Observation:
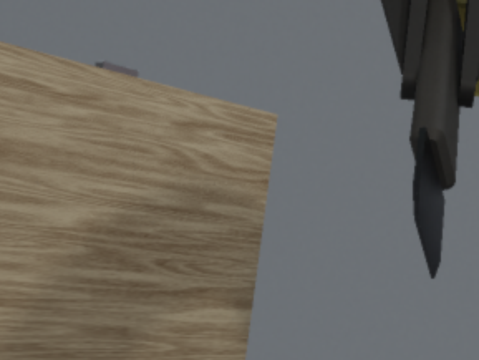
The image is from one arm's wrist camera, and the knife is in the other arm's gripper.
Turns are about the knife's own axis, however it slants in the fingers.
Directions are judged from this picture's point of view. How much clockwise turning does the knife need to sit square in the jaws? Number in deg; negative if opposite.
18.5
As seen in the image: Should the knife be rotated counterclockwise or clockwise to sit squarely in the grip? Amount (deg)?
Clockwise, 18.5 degrees
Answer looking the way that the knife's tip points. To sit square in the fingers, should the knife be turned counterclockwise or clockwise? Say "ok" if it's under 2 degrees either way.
Counterclockwise
